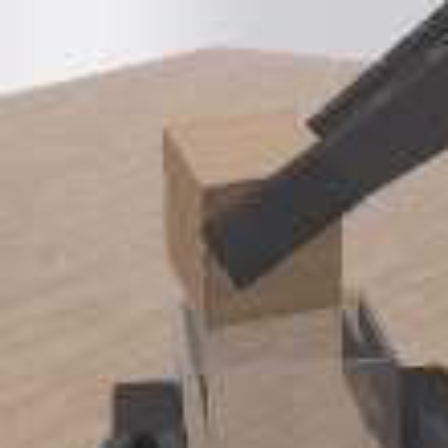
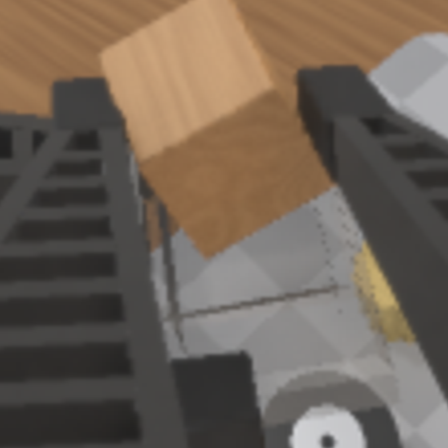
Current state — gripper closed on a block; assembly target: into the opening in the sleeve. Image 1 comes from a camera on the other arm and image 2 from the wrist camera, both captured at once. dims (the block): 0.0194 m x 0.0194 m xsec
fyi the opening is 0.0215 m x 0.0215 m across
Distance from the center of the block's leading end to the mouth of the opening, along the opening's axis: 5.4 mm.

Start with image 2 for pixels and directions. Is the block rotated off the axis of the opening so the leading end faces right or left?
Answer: Right

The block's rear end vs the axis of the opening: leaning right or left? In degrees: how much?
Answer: Left, 12.0°

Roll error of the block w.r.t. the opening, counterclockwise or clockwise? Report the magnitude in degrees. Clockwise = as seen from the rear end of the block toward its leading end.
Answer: Counterclockwise, 12.3°

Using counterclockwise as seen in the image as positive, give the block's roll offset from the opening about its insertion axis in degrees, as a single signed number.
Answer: 12.3

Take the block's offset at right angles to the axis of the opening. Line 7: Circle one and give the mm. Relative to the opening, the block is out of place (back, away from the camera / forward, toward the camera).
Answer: Back, away from the camera, 2.9 mm

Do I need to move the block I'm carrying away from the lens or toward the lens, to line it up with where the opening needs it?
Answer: I need to move it toward the lens.

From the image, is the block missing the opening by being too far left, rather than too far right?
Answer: No

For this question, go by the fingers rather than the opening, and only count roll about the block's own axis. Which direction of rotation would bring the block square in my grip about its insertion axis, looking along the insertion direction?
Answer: Clockwise

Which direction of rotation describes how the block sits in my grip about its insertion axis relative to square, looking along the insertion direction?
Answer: Counterclockwise

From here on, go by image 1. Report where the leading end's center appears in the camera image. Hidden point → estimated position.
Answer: (250, 281)

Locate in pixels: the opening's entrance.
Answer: (277, 325)

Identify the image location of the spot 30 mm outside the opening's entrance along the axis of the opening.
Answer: (269, 112)

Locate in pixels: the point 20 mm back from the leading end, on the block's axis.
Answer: (249, 152)

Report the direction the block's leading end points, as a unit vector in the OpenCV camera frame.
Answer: [0.03, 0.96, 0.27]

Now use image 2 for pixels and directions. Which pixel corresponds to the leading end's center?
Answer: (245, 165)

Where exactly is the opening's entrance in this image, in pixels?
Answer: (235, 215)

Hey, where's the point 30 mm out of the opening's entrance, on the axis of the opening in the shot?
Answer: (190, 66)

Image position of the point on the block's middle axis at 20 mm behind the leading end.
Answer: (185, 75)

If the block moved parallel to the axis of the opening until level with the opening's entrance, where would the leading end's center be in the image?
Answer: (252, 190)

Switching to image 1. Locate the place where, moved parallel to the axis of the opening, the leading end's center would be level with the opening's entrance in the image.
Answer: (252, 318)
